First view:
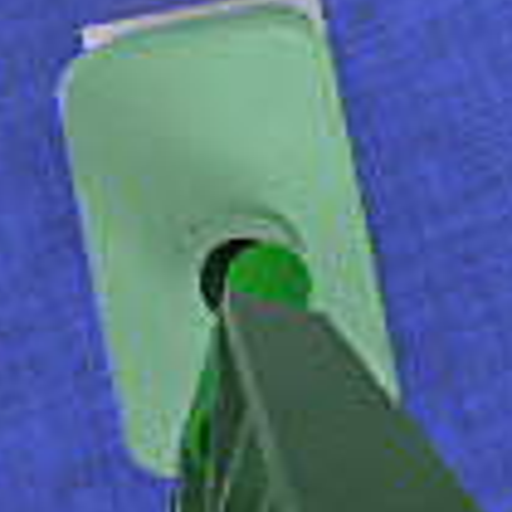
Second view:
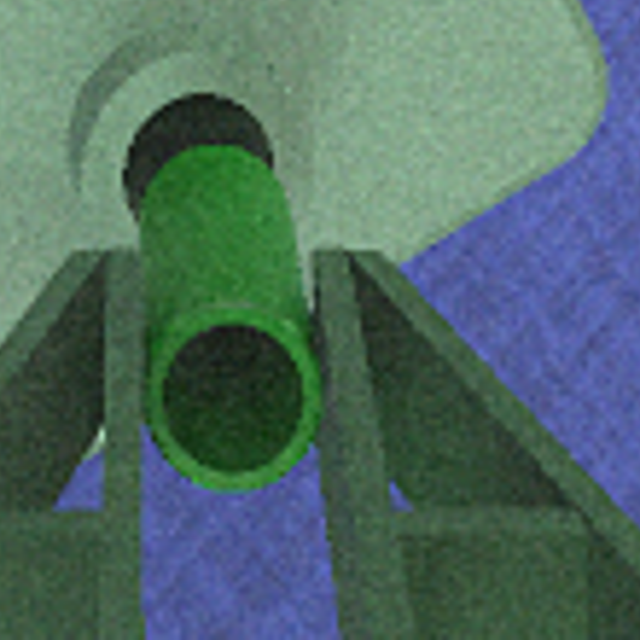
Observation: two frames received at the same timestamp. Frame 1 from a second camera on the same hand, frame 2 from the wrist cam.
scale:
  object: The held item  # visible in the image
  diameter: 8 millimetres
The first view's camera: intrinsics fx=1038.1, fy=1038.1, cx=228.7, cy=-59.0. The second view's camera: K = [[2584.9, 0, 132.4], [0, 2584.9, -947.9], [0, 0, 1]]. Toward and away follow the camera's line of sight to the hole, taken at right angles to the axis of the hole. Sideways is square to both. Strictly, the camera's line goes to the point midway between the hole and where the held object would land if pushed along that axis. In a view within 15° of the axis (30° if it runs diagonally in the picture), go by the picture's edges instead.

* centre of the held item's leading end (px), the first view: [268, 284]
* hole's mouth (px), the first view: [242, 281]
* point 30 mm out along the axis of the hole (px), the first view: [236, 421]
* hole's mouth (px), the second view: [198, 173]
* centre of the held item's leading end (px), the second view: [215, 223]
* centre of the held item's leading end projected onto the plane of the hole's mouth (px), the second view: [211, 217]
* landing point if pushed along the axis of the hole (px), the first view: [268, 281]
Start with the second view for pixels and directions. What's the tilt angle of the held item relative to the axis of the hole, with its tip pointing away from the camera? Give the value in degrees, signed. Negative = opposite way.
8
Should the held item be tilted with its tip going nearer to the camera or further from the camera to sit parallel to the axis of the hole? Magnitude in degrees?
8° nearer
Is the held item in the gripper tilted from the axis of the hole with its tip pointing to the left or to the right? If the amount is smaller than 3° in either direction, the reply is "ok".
right
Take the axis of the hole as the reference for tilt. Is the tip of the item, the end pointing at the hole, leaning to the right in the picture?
Yes
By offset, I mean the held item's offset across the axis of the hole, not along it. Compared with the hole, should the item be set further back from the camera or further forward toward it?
Further forward
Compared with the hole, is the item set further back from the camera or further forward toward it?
Further back
